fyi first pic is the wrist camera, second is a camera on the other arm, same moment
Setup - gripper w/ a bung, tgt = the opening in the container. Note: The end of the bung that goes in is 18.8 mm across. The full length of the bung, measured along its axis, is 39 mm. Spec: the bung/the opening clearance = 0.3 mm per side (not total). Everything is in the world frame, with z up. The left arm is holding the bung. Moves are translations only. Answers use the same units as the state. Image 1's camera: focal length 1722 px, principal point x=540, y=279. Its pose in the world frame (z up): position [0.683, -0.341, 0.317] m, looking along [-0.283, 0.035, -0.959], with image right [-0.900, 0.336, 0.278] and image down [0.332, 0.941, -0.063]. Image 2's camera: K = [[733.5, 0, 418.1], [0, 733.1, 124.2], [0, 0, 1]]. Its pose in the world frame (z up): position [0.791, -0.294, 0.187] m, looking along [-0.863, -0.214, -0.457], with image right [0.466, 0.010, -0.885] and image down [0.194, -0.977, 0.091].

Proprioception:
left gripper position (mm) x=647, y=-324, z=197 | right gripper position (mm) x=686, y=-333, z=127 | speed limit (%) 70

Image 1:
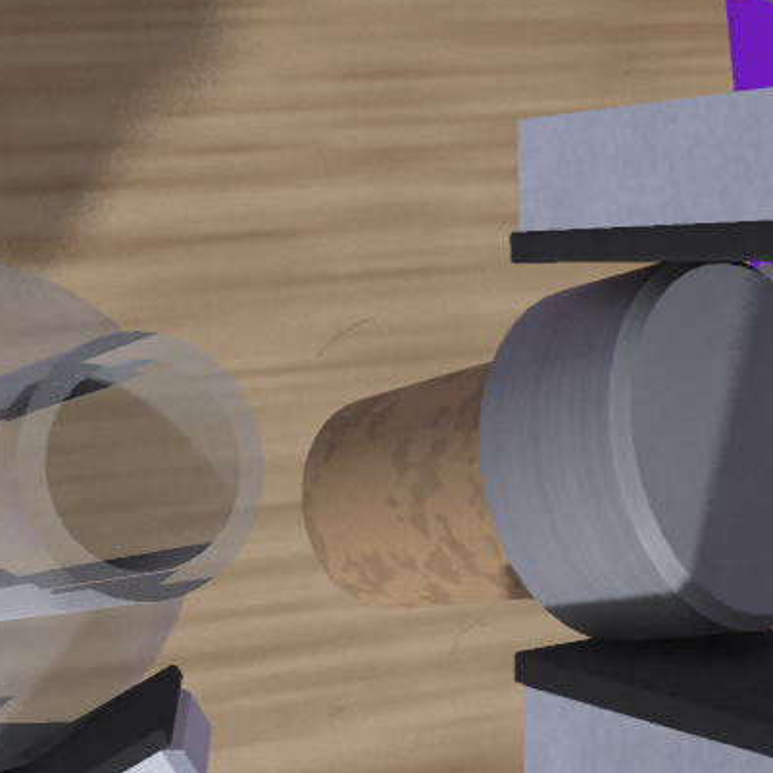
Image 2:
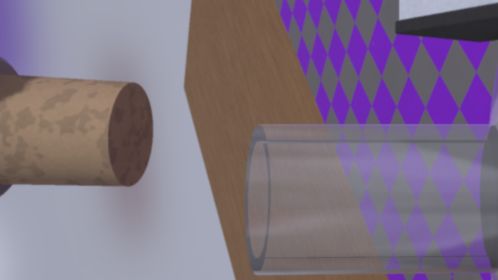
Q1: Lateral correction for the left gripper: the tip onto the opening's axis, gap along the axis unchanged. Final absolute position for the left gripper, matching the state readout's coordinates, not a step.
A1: x=654, y=-333, z=200
